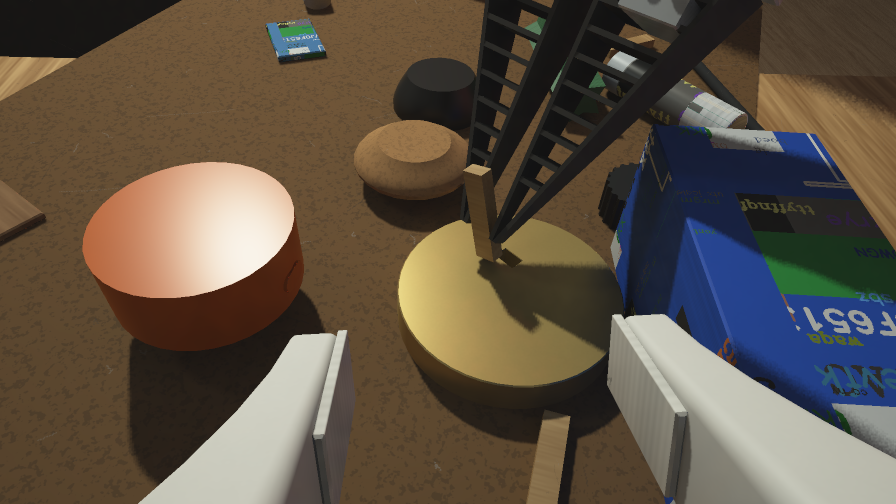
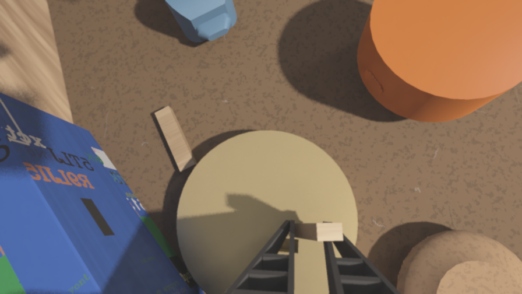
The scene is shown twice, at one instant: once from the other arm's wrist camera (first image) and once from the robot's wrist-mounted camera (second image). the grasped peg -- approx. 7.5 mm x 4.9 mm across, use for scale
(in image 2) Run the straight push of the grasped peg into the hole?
Not yet. Tilt the grasped peg's rear end 15 degrees to the left, pivoting on its leading end. Twist it 5 degrees clockwise, as seen from its rear end. Shift the grasped peg 4.1 mm to the left and 6.0 mm toward the bottom of the picture. Then guide it straight in.
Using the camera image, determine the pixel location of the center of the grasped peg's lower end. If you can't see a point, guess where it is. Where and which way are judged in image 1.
[489, 255]
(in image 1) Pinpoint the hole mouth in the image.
[509, 257]
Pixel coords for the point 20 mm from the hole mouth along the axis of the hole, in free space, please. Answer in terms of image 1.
[516, 214]
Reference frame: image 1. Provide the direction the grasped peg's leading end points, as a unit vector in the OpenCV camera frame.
[0.16, 0.80, 0.58]
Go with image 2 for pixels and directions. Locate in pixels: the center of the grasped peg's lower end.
[298, 229]
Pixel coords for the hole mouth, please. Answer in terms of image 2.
[288, 245]
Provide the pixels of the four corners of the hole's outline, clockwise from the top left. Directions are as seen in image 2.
[278, 237], [298, 239], [297, 253], [277, 251]
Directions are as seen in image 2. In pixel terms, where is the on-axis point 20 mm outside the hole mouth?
[286, 250]
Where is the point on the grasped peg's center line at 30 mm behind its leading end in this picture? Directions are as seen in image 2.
[326, 231]
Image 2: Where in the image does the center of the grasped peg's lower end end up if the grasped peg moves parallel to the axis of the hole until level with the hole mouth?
[298, 229]
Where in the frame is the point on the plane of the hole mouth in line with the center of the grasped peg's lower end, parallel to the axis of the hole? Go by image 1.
[488, 260]
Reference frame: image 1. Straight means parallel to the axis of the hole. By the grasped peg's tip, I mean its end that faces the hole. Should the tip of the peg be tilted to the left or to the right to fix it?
The tip should be tilted to the left.
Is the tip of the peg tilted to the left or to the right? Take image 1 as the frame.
The tip is tilted to the right.
